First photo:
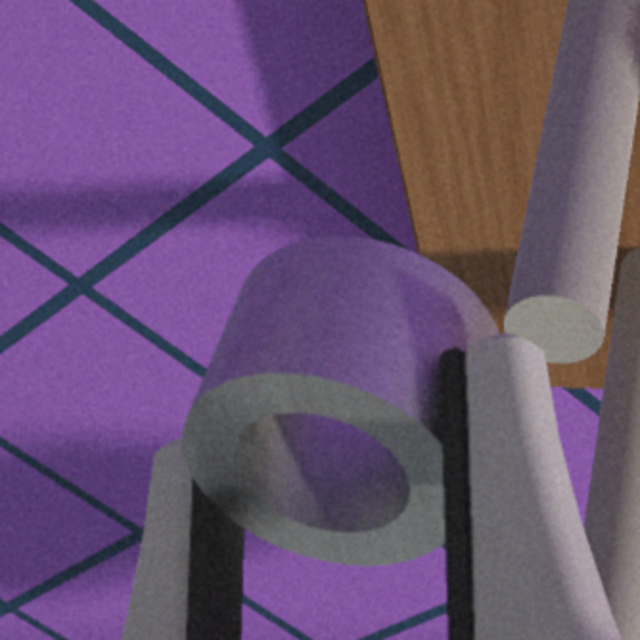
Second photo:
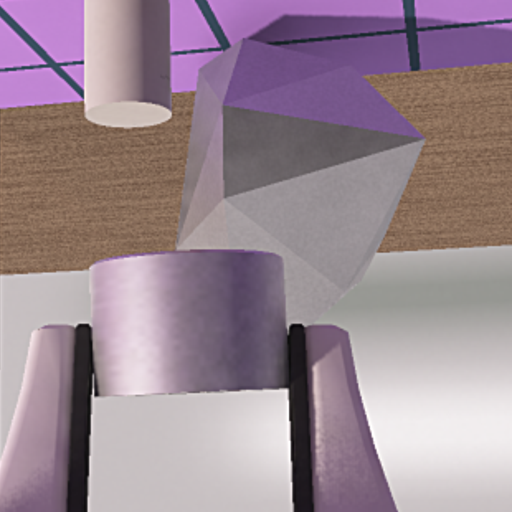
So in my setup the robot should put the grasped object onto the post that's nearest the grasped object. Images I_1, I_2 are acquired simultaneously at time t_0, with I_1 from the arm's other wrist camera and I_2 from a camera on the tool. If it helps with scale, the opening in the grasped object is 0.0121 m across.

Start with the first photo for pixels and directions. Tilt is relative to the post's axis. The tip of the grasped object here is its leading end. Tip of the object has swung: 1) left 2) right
2

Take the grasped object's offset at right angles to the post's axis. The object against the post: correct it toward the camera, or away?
away

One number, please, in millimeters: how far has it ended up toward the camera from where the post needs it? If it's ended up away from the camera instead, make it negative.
+7.6 mm

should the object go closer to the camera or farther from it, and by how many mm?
farther from the camera, 7.6 mm

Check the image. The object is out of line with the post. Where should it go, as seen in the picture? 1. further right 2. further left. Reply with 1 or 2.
1

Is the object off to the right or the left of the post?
It's off to the left.

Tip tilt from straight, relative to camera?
2° away from the camera.

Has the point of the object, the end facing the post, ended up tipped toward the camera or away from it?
Away from it

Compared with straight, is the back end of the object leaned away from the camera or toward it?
Toward the camera
